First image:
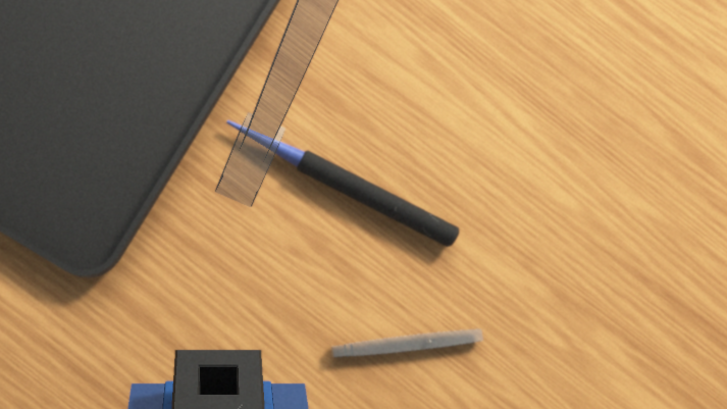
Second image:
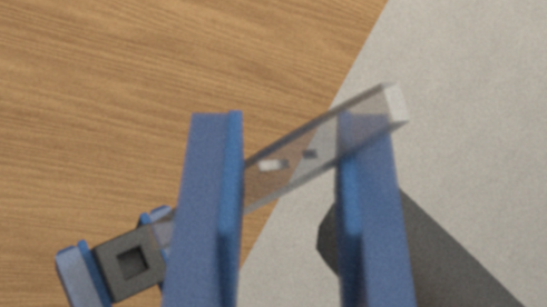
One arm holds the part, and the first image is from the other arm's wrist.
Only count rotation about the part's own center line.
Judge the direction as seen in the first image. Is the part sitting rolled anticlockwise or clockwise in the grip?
anticlockwise
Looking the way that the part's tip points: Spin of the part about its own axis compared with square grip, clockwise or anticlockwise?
anticlockwise
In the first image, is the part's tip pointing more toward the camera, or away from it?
away
